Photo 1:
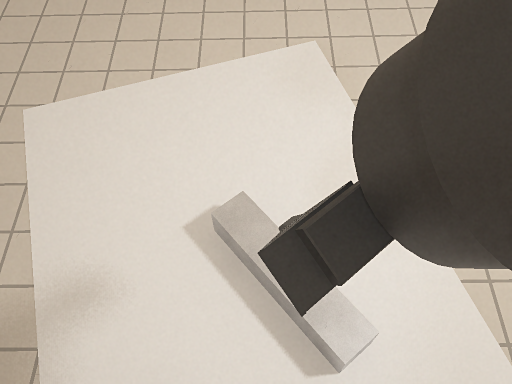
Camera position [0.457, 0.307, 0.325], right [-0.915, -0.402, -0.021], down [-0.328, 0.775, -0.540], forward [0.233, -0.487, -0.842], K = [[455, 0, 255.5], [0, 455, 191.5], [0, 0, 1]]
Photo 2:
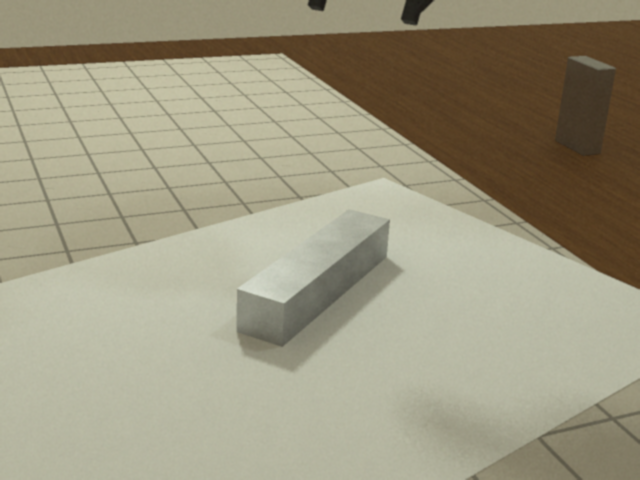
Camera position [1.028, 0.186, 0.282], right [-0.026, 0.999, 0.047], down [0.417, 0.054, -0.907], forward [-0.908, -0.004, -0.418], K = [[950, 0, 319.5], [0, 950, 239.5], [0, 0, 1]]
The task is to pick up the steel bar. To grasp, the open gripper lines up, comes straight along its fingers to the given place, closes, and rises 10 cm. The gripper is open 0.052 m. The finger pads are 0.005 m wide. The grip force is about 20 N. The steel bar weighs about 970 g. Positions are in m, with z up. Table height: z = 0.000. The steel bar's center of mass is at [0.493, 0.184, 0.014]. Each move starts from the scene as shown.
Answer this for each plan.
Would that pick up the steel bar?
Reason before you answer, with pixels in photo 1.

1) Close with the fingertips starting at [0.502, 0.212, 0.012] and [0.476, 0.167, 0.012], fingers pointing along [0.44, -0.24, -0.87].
Open fingertips: [261, 306] and [317, 264]
Their height above the table: 0.012 m
Way in: clear.
The fingers overlap it by 0.020 m from their tips.
Width at the pads: 0.030 m
Once gripped, the pads press on it head-on.
Weight: about 970 g
Center of mass: [287, 275]
The pads can hold that.
Answer: Yes

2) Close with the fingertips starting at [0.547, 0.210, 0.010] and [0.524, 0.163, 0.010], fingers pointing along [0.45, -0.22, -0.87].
Open fingertips: [206, 280] and [260, 238]
Their height above the table: 0.010 m
Way in: a finger hits the steel bar at [280, 234].
Answer: No

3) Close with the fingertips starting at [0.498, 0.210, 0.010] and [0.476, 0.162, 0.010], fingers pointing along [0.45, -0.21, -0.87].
Open fingertips: [268, 306] and [319, 260]
Their height above the table: 0.010 m
Way in: clear.
The fingers overlap it by 0.022 m from their tips.
Width at the pads: 0.031 m
Once gripped, the pads press on it head-on.
Weight: about 970 g
Center of mass: [287, 275]
The pads can hold that.
Answer: Yes

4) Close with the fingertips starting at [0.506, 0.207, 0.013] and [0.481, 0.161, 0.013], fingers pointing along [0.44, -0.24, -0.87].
Open fingertips: [258, 296] and [314, 255]
Their height above the table: 0.013 m
Way in: clear.
The fingers overlap it by 0.019 m from their tips.
Width at the pads: 0.031 m
Once gripped, the pads press on it head-on.
Weight: about 970 g
Center of mass: [287, 275]
The pads can hold that.
Answer: Yes

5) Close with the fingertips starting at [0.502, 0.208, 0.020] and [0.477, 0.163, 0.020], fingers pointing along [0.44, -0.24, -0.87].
Open fingertips: [263, 297] and [319, 255]
Their height above the table: 0.020 m
Way in: clear.
The fingers overlap it by 0.011 m from their tips.
Width at the pads: 0.031 m
Once gripped, the pads press on it head-on.
Weight: about 970 g
Center of mass: [287, 275]
The pads can hold that.
Answer: Yes

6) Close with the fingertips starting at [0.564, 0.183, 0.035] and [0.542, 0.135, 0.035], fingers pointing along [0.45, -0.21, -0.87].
Open fingertips: [198, 225] and [253, 186]
Their height above the table: 0.035 m
Way in: clear.
Between the pads: nothing. They close 0.006 m short of it.
Answer: No

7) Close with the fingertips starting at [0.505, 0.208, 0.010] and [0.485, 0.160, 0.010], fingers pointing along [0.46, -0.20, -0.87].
Open fingertips: [259, 300] and [309, 253]
Their height above the table: 0.010 m
Way in: clear.
The fingers overlap it by 0.022 m from their tips.
Width at the pads: 0.031 m
Once gripped, the pads press on it head-on.
Weight: about 970 g
Center of mass: [287, 275]
The pads can hold that.
Answer: Yes
